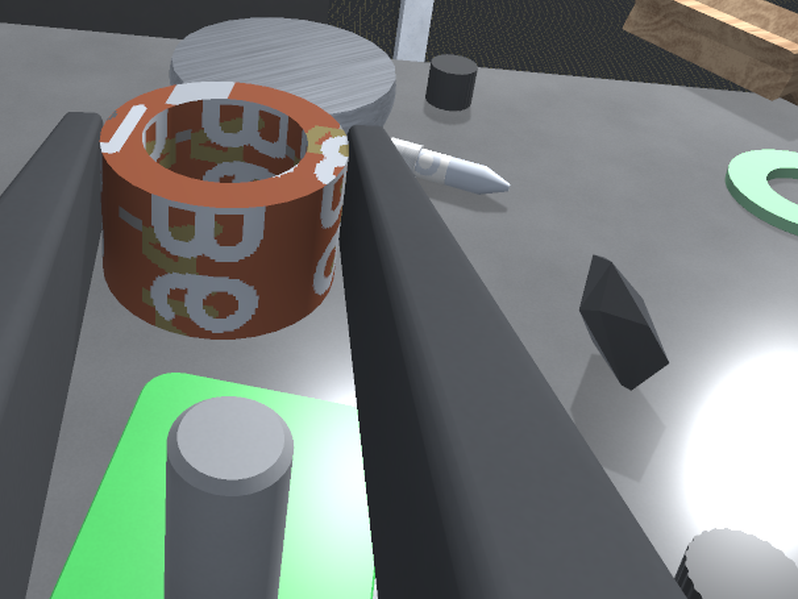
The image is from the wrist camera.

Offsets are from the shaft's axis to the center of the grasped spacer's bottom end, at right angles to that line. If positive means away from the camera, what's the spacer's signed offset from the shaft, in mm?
-5.3 mm
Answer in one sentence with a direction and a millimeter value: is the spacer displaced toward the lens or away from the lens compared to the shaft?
It is displaced 5.3 mm toward the lens.
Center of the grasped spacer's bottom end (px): (219, 262)
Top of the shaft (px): (230, 435)
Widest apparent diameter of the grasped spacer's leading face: 231 px
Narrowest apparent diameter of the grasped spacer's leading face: 143 px
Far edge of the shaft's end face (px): (232, 396)
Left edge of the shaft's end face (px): (177, 433)
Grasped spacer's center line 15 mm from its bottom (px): (223, 172)
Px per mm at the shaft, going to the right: 6.0
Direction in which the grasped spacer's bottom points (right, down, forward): [-0.07, 0.87, 0.48]
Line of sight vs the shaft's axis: 43 degrees
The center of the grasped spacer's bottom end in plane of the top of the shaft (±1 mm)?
No
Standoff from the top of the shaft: 40.3 mm
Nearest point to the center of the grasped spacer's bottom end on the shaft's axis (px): (243, 240)
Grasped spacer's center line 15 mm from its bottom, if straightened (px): (223, 172)
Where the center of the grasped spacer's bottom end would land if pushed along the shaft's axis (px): (209, 460)
